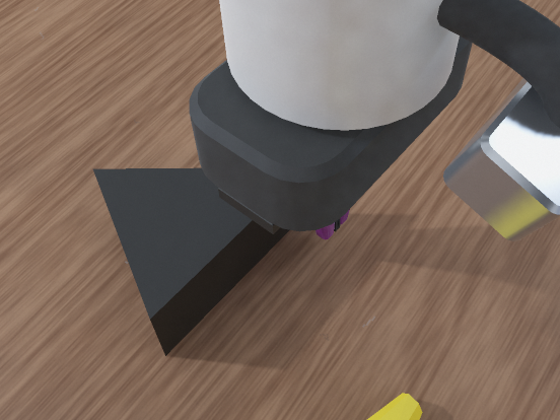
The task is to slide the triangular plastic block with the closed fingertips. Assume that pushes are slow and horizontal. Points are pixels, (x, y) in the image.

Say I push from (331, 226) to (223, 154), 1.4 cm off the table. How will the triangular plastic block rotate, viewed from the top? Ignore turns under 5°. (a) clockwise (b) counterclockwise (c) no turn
b
